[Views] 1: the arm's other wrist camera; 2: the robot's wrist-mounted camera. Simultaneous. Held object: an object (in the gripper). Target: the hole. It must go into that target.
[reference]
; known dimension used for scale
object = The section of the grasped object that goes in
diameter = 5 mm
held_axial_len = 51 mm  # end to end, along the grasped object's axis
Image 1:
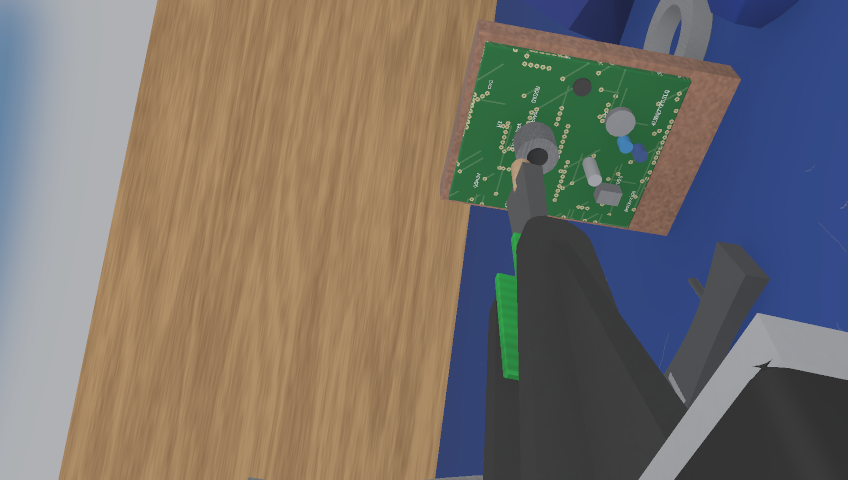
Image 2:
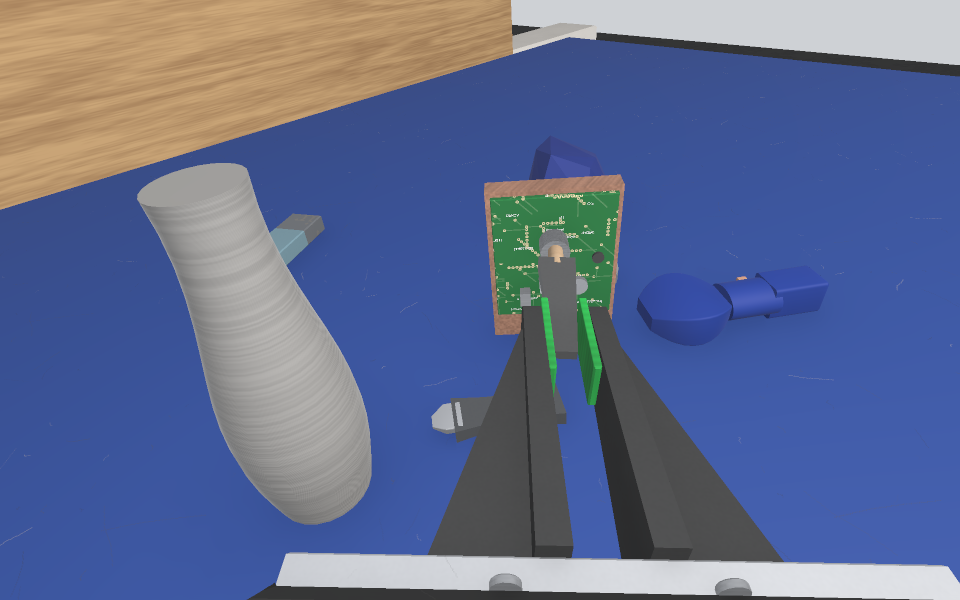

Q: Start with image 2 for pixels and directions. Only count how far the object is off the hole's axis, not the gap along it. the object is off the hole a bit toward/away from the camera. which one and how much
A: toward, 4.5 mm
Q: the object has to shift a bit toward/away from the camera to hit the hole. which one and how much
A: away, 4.5 mm
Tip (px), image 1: (521,166)
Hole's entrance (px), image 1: (537,157)
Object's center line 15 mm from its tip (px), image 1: (526,203)
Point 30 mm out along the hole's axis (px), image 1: (553,228)
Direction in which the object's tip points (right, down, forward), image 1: [0.02, -0.63, 0.78]
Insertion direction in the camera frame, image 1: [0.01, -0.60, 0.80]
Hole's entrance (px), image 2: (555,254)
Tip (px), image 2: (555,250)
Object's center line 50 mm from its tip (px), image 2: (564,351)
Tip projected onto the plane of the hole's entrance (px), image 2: (553,243)
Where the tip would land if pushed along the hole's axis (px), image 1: (519,156)
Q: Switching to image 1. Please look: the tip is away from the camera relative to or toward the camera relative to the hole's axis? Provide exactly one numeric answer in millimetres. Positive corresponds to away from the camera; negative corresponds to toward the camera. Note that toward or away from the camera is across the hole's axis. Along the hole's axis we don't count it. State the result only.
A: -1.4
